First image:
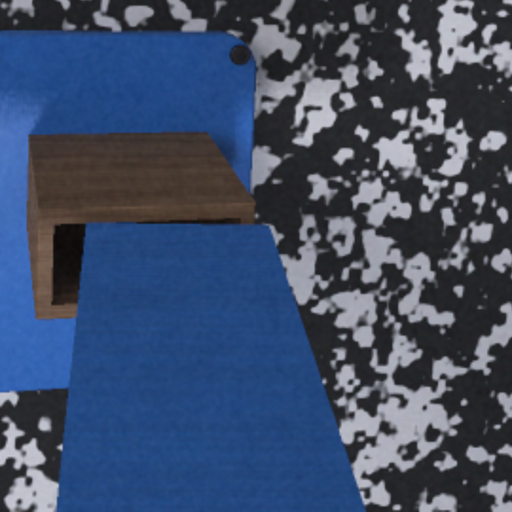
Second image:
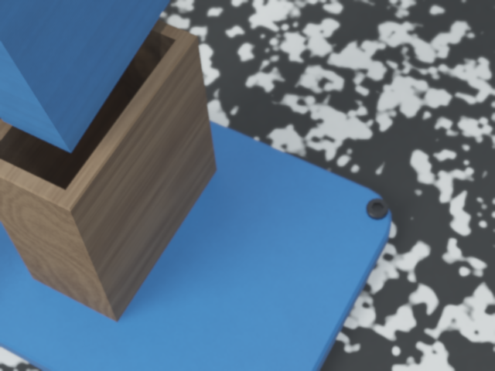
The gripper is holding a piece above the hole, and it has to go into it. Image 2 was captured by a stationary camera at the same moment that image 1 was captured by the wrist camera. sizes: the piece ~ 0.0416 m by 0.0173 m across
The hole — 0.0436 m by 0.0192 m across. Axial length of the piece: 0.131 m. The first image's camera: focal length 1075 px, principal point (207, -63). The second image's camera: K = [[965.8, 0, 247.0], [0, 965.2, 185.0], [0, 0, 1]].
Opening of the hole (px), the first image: (147, 261)
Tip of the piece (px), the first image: (176, 260)
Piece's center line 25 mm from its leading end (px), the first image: (182, 310)
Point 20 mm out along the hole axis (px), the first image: (161, 299)
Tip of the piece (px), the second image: (89, 58)
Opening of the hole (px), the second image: (85, 95)
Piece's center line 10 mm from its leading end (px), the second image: (76, 32)
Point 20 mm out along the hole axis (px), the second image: (66, 35)
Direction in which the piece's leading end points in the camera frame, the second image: [0.11, 0.41, 0.91]
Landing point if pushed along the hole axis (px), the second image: (93, 71)
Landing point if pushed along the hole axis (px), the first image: (173, 251)

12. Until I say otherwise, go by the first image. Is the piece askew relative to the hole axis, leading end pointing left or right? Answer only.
Right

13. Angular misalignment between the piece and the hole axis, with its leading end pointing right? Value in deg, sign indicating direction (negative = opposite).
7

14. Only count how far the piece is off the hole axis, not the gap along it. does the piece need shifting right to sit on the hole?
no

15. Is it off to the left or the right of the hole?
right

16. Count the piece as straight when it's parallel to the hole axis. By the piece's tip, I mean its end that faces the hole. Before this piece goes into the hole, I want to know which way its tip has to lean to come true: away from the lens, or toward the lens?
Toward the lens

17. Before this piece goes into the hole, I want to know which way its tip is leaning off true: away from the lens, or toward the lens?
Away from the lens

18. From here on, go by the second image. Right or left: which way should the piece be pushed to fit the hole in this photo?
It should be pushed to the left.

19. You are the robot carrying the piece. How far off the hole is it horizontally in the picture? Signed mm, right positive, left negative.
+3.1 mm
